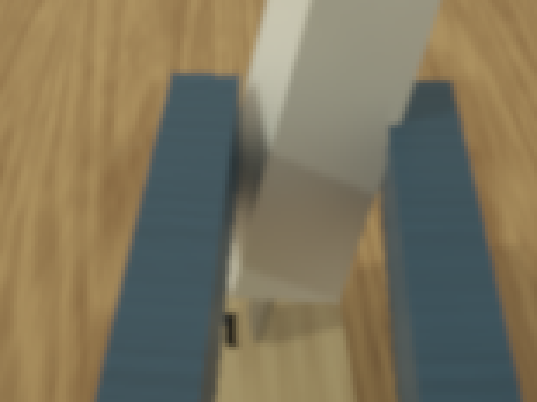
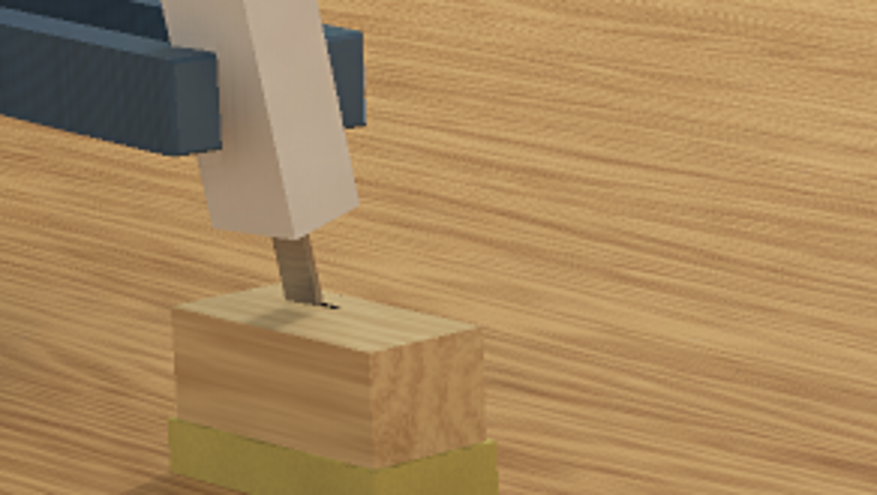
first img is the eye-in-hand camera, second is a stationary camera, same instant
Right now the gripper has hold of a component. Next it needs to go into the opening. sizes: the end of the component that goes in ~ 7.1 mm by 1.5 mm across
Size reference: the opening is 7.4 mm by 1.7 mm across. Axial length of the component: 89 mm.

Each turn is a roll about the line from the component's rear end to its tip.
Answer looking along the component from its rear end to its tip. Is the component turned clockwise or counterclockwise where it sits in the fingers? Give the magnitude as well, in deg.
Counterclockwise, 11 degrees

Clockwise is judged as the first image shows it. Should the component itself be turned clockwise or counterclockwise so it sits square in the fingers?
Clockwise

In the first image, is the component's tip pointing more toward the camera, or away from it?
Away
